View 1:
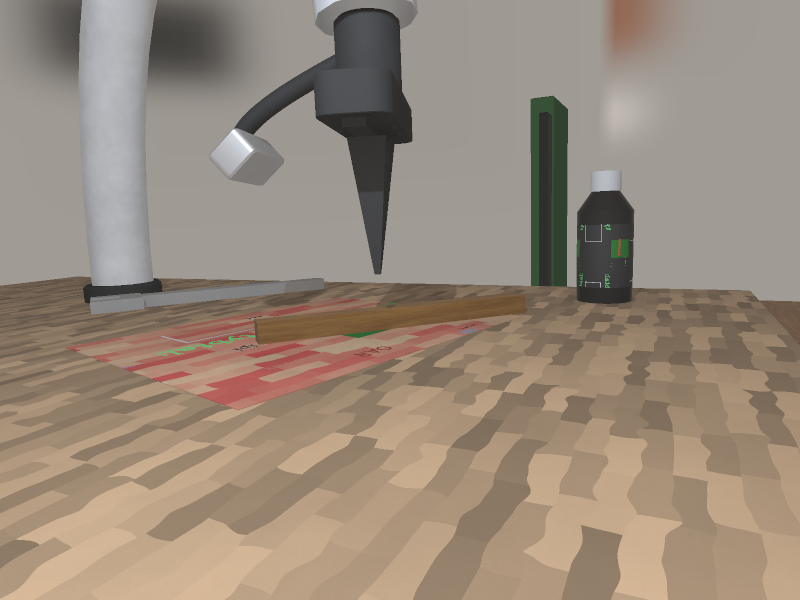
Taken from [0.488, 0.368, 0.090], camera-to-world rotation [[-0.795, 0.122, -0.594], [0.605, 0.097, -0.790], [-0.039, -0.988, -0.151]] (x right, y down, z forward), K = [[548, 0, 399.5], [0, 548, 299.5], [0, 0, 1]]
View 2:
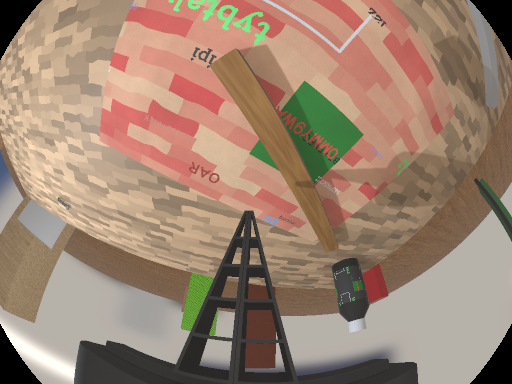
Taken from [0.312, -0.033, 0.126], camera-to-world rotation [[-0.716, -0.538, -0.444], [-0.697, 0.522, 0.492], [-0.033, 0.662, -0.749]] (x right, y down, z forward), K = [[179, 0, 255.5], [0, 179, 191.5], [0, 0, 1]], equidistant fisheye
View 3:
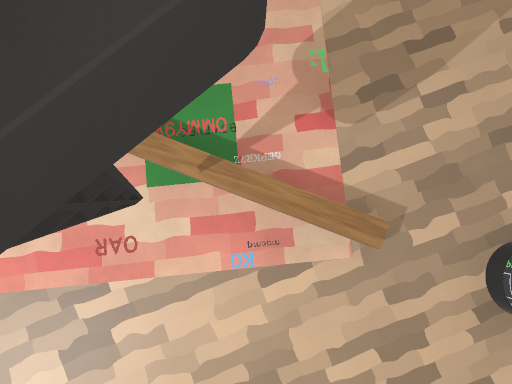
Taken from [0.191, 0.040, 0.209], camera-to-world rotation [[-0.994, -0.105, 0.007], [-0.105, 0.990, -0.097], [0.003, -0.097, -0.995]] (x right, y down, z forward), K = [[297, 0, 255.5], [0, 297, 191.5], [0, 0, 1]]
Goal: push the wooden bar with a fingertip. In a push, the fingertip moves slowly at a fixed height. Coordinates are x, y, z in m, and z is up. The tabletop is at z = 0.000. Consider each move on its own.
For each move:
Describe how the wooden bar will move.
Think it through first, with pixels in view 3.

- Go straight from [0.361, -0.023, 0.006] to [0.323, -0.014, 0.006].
Center of mass: [218, 173]
Path: [24, 106] to [76, 124]
The line of the push goes through the center of mass.
That leaves almost no lever to turn it.
Answer: It slides along with almost no turn.

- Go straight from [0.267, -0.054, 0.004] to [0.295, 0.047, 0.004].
Center of mass: [218, 173]
Path: [163, 79] to [104, 216]
Looking along the push, its line passes 0.063 m right of the center of mass.
Pushing on the right turns it counterclockwise.
Answer: It slides, and turns counterclockwise by about 30° (seen from above).

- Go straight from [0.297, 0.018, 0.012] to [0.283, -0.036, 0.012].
Center of mass: [218, 173]
Path: [101, 172] to [134, 96]
Looking along the push, its line passes 0.073 m left of the center of mass.
Pushing on the left turns it clockwise.
Answer: It slides, and turns clockwise by about 15° (seen from above).
